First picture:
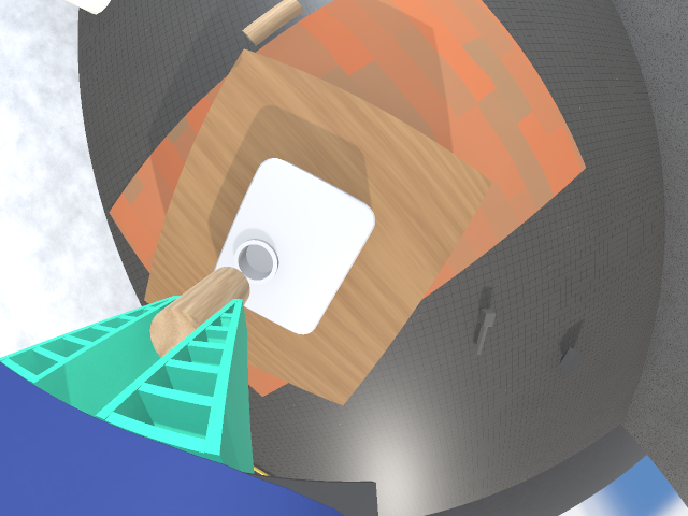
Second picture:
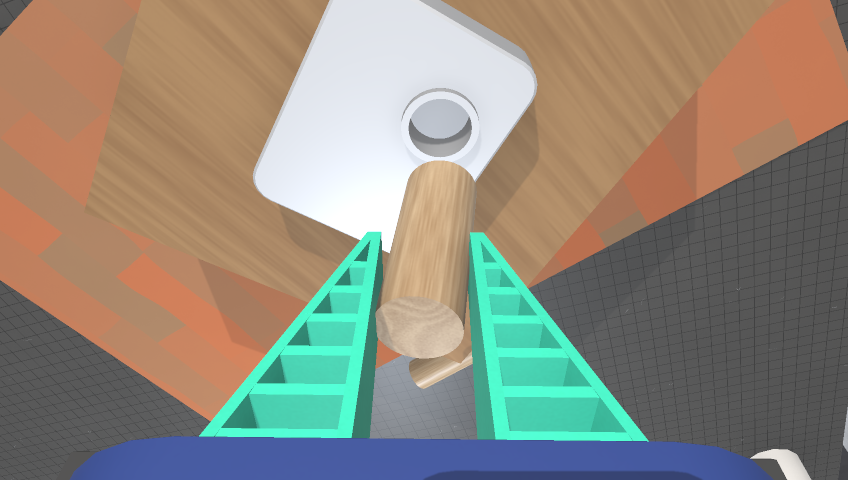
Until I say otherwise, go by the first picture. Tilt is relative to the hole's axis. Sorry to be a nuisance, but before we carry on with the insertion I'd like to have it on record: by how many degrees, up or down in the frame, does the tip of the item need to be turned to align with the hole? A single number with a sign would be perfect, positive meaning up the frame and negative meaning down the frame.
+4°

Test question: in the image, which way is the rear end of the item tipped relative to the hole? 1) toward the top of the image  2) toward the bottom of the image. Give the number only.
1

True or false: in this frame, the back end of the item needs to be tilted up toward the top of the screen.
False

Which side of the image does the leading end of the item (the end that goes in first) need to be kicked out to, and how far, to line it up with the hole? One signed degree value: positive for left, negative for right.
-6°

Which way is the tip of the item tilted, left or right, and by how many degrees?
Left, 6 degrees
